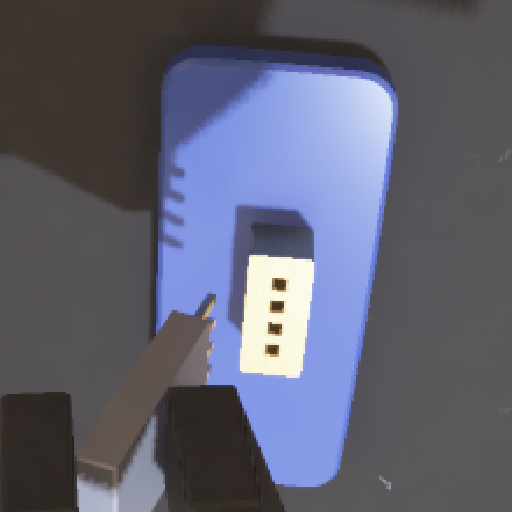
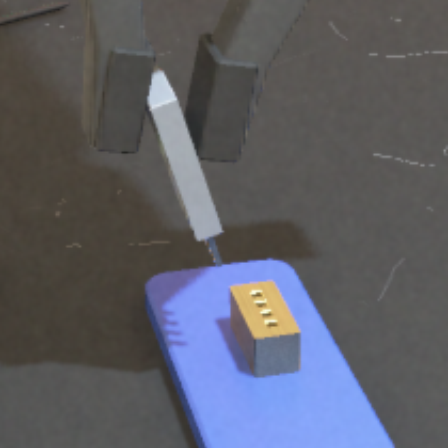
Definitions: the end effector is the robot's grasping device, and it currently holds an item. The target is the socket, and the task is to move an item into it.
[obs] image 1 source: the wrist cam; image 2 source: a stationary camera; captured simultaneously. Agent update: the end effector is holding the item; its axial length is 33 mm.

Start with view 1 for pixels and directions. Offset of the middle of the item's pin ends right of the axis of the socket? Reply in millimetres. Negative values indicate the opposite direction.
-8.0

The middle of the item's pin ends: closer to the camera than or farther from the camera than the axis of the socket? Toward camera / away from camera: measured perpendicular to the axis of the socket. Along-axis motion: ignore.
Closer

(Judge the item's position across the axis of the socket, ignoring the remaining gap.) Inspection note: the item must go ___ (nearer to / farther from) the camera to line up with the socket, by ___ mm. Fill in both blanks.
Farther from, 4.4 mm

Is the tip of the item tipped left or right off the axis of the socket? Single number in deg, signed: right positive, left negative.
16
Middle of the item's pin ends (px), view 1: [210, 333]
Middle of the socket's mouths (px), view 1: [275, 318]
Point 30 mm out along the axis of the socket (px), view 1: [267, 480]
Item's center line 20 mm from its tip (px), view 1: [145, 436]
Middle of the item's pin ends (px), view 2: [212, 250]
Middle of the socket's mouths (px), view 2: [264, 308]
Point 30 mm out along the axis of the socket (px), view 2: [263, 151]
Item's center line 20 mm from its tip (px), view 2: [178, 152]
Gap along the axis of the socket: 10.2 mm
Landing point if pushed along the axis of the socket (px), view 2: [213, 302]
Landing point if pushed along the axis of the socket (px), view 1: [215, 285]
